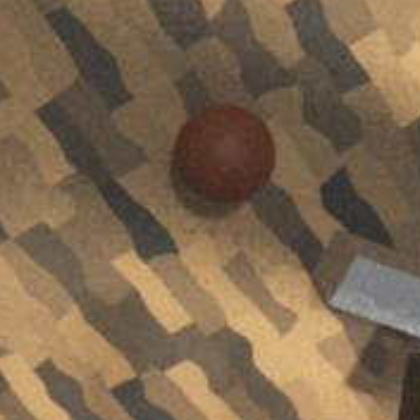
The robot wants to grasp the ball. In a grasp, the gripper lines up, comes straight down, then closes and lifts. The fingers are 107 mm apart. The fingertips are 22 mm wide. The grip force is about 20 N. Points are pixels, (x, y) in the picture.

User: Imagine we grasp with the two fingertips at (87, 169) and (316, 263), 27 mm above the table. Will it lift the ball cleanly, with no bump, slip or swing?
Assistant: No
